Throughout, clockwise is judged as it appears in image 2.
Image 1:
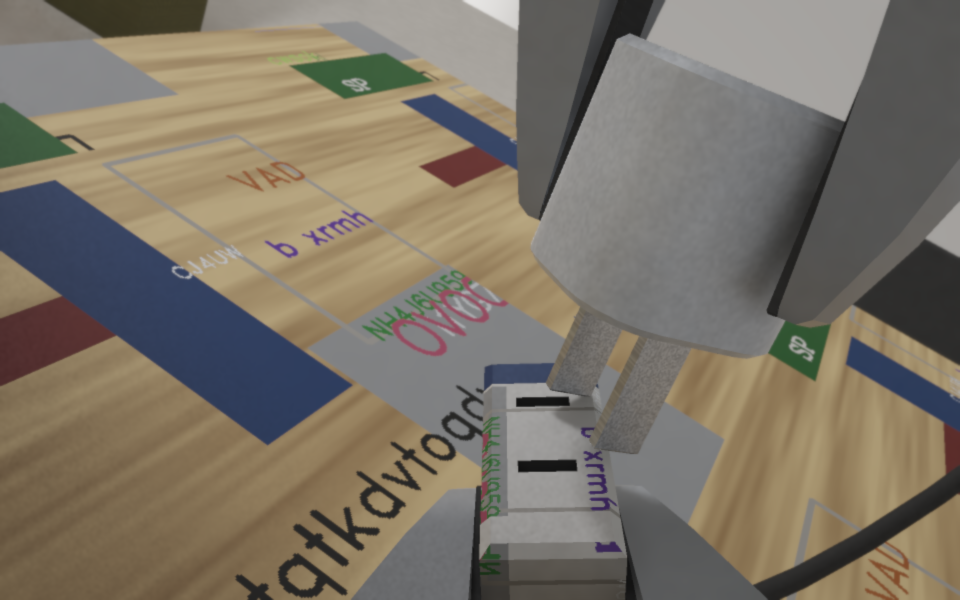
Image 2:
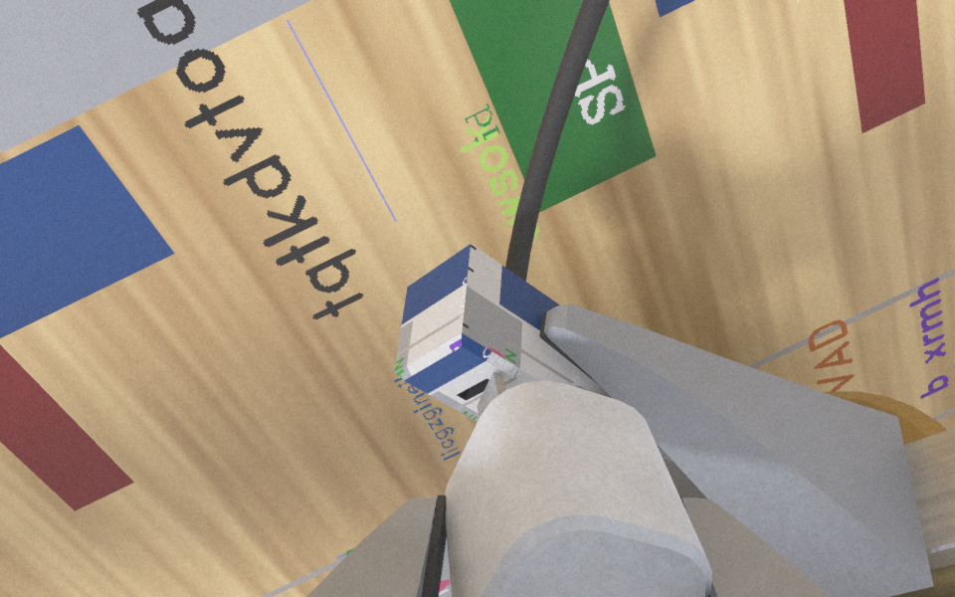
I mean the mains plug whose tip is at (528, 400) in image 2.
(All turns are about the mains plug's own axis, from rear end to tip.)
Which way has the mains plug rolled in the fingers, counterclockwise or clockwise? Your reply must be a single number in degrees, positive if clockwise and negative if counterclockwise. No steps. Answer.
24.5
